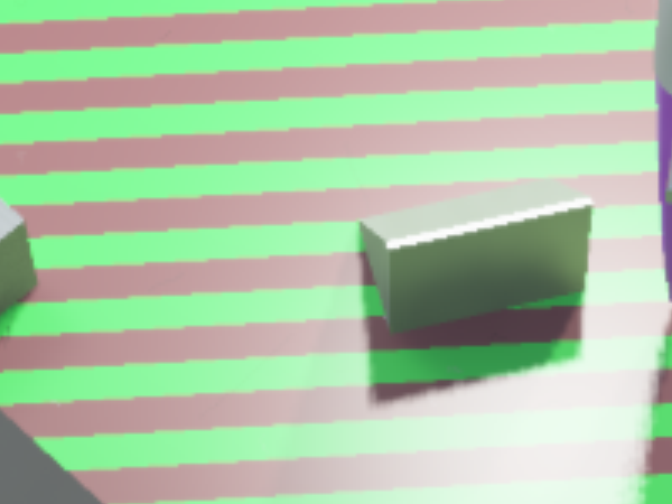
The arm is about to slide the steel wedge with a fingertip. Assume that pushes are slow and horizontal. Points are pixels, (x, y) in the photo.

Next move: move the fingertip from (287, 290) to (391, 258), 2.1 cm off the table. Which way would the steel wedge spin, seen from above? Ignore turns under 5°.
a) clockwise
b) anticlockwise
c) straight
c
